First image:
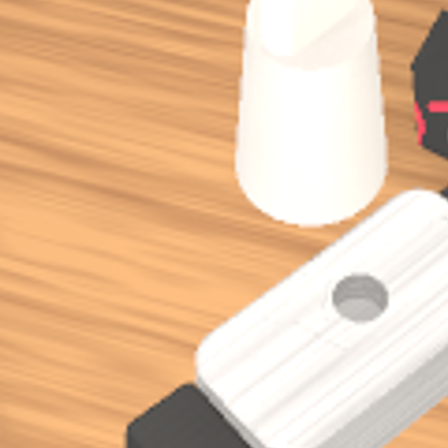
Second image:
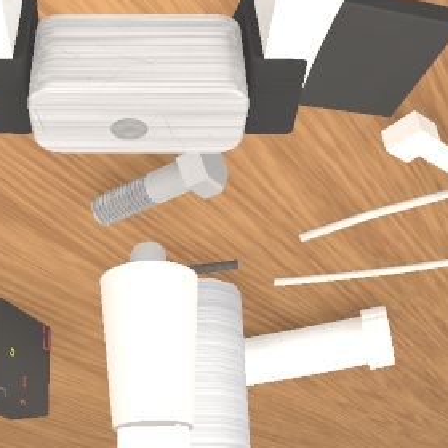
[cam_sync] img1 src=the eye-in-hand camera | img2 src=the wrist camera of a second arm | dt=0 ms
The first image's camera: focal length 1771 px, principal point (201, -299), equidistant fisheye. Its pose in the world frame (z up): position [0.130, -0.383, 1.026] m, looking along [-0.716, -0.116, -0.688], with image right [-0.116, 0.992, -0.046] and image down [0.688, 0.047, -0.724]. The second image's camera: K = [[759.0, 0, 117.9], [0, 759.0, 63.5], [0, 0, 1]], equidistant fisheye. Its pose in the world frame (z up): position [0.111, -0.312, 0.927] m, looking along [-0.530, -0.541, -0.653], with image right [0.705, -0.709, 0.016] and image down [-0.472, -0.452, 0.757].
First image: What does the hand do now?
Shift the held insert 6 mm to the right and 1 mm toward the viewer. Then push it straight in.
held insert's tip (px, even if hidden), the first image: (311, 191)
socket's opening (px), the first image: (360, 298)
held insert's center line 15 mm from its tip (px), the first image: (310, 105)
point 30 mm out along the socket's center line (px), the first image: (376, 143)
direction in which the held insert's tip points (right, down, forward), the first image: [0.05, 0.74, 0.67]
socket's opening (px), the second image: (129, 129)
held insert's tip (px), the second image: (147, 247)
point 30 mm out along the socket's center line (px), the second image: (127, 303)
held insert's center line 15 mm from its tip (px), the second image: (150, 340)
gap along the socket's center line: 19 mm
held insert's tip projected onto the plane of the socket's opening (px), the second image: (147, 147)
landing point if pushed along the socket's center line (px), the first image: (306, 282)
